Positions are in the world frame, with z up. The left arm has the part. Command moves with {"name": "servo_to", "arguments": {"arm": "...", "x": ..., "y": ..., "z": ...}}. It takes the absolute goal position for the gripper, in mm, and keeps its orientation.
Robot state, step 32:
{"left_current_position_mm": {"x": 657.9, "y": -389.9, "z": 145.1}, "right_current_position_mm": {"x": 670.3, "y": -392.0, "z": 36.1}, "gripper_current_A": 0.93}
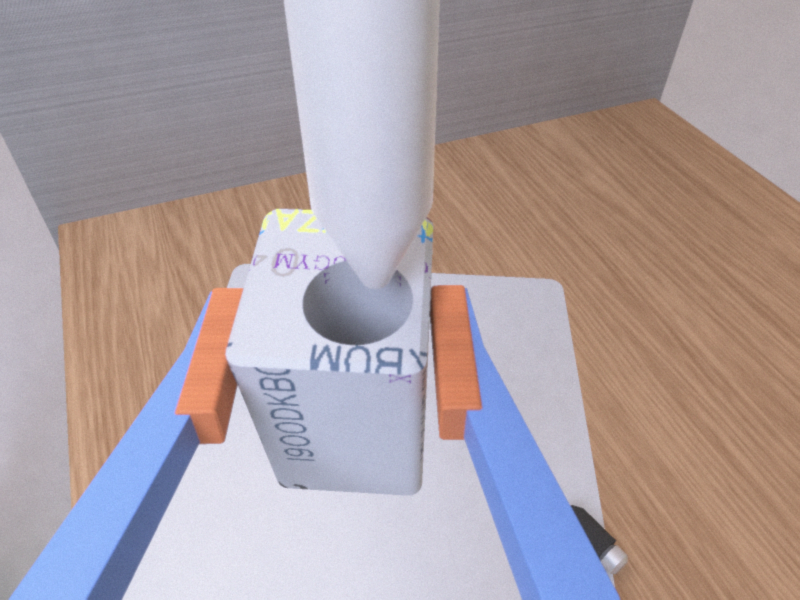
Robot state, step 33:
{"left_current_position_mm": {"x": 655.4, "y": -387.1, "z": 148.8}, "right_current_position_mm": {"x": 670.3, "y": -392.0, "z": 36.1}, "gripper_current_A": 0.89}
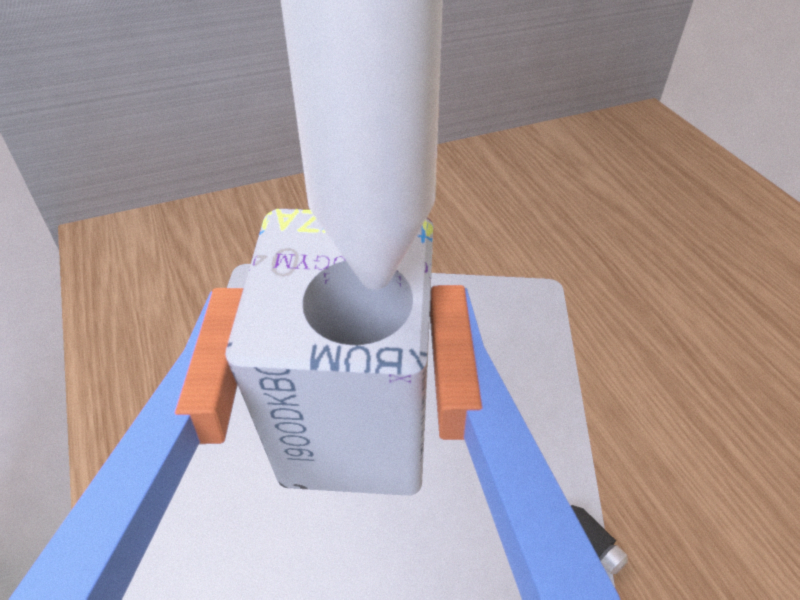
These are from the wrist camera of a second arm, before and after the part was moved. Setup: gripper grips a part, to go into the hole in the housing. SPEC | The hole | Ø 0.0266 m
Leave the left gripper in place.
{"name": "servo_to", "arguments": {"arm": "left", "x": 655.4, "y": -387.1, "z": 148.8}}
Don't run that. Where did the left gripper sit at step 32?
{"x": 657.9, "y": -389.9, "z": 145.1}
